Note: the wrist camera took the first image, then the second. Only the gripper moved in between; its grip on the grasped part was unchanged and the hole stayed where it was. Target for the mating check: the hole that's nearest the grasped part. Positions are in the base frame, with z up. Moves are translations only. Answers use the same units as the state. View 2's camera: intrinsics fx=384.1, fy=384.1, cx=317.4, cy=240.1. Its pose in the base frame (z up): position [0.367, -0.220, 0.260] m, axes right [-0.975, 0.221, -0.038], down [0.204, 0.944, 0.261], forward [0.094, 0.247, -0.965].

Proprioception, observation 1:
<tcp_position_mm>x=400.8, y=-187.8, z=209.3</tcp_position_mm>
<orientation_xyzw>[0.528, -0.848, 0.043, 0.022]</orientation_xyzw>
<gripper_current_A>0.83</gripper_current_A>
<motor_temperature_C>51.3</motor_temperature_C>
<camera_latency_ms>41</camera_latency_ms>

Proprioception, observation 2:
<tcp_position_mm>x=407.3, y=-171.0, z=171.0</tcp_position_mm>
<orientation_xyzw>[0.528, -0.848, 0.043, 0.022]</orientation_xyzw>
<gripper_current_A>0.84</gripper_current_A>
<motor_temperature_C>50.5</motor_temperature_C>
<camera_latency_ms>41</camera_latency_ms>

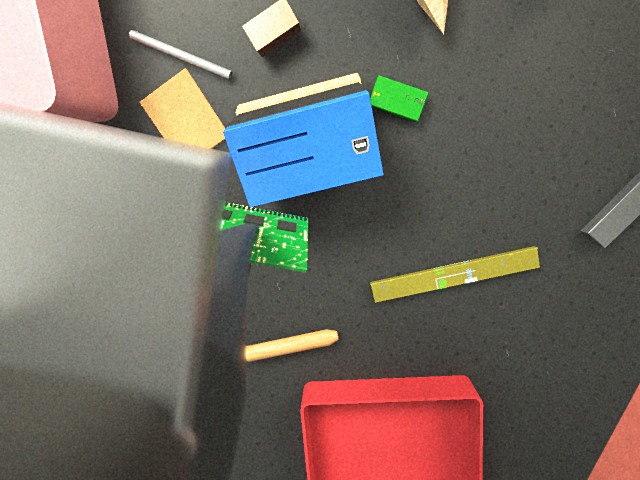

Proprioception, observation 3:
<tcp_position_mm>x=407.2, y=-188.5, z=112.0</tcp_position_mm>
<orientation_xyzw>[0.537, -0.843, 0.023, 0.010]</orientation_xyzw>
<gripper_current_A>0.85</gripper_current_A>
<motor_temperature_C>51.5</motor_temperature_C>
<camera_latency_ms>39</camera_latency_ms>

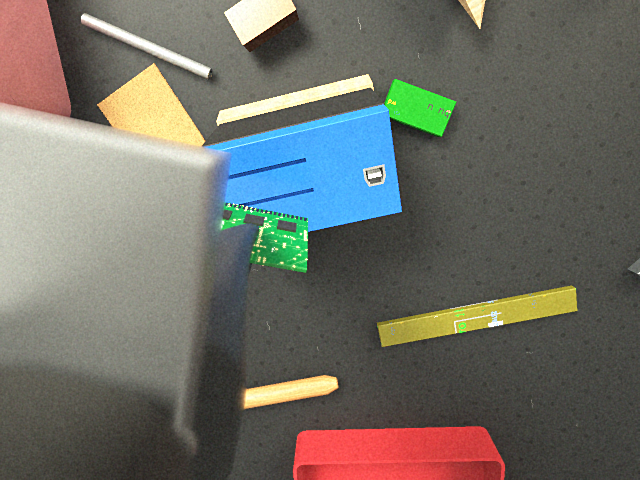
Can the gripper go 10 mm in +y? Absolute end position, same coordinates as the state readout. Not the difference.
x=407.2, y=-178.5, z=112.0
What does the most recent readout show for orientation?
[0.537, -0.843, 0.023, 0.010]
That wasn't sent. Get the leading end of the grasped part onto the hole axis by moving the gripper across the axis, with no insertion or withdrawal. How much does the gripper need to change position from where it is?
x=-1.9, y=4.0, z=-1.1
